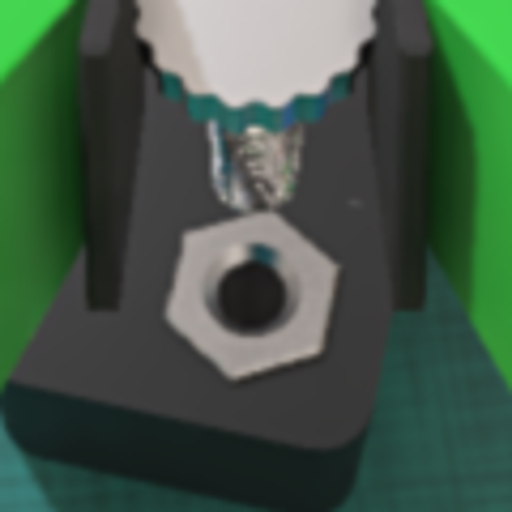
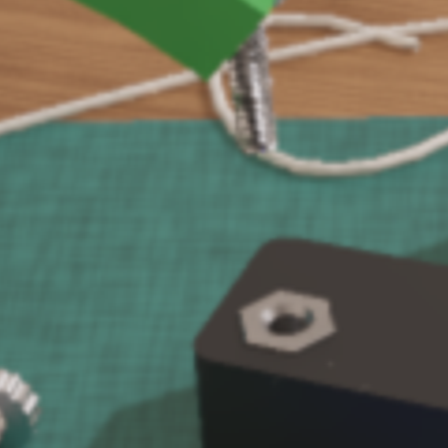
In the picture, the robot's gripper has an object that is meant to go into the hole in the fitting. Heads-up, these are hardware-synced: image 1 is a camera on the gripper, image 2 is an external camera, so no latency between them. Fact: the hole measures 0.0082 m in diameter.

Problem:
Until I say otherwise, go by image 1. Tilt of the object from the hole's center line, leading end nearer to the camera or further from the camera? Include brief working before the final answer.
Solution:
If it were straight, the object would be seen about 23° from end-on
It's seen about 21° from end-on
Its tail end leans 23 - 21 = 2° nearer to the camera, so its leading end points further from the camera
Answer: further
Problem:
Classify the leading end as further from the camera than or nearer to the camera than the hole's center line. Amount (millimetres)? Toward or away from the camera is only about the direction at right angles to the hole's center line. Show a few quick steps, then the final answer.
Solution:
Image 1: leading end at [256, 176], hole at [251, 289]
Image 2: leading end at [256, 144], hole at [286, 319]
Let g be the gap along the axis, d the offset away from image 1's camera, and s the offset to the right in image 1
s ≈ -0.1 mm
In image 1 it looks 10.5 mm out along the axis: 0.34 g + 0.94 d = 10.5
In image 2 it looks 34.2 mm out along the axis: 0.81 g - 0.14 d - 0.57 s = 34.2
Solving: g = 41.5 mm, d = -3.8 mm
Answer: nearer, 3.8 mm
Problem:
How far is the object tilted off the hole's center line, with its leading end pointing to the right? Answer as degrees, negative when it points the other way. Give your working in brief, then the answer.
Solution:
Leading end at [256, 176]
30 mm back along its center line: [256, 41]
If it were straight, that would be at [262, 28]
The difference has a component of 5.8 px to the left
At about 12.32 px/mm, that's 5.8 / 12.32 = 0.5 mm
Its tail end leans asin(0.5 / 30) = 1° that way, so its leading end points to the right
Answer: +1
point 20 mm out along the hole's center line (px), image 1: [254, 223]
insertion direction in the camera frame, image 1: [-0.02, 0.52, 0.86]
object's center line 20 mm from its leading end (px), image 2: [247, 55]
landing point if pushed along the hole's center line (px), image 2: [267, 317]
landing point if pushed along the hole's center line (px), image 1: [249, 322]
